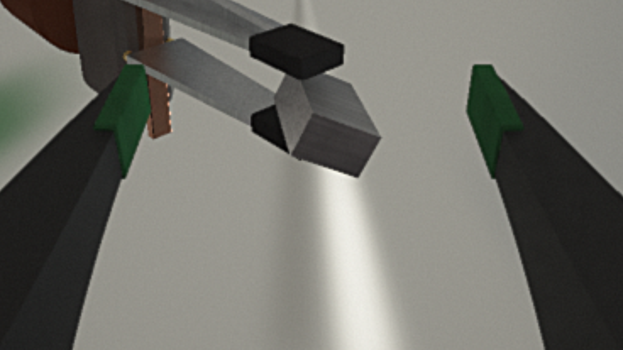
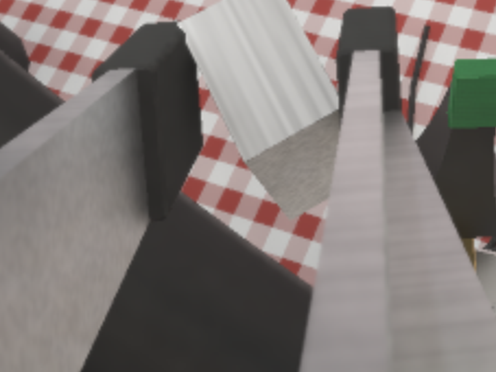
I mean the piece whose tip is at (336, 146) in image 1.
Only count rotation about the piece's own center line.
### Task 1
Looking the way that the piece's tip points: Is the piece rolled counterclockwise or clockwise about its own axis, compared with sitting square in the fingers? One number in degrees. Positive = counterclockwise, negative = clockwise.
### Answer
25
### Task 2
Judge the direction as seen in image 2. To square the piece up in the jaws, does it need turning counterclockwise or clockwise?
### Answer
clockwise
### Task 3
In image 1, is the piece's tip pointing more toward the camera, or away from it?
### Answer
toward
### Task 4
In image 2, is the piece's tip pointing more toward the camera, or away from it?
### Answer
away
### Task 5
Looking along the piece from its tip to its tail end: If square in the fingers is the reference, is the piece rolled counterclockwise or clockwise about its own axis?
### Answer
clockwise
